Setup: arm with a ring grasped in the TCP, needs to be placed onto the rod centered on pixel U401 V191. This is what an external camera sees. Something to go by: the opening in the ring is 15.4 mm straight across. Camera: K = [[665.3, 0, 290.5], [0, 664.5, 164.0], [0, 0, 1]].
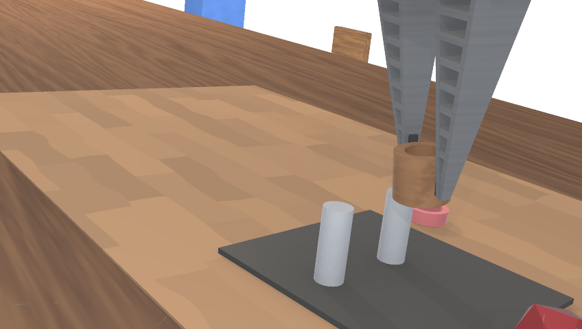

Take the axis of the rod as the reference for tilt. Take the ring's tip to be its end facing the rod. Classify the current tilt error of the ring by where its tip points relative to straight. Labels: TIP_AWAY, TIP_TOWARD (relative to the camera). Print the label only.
TIP_AWAY
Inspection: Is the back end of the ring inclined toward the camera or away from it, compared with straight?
The back end is inclined 3.8° toward the camera.
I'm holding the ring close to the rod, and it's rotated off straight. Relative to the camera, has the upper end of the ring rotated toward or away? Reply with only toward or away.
toward
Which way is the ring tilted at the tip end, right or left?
Right
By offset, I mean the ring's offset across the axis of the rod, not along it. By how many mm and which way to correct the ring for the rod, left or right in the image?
9 mm left
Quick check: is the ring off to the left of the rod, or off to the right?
It's off to the right.
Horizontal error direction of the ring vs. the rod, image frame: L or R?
R
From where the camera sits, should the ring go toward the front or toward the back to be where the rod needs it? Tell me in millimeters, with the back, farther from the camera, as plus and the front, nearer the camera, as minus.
+14 mm
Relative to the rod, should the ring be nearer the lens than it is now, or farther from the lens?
Farther
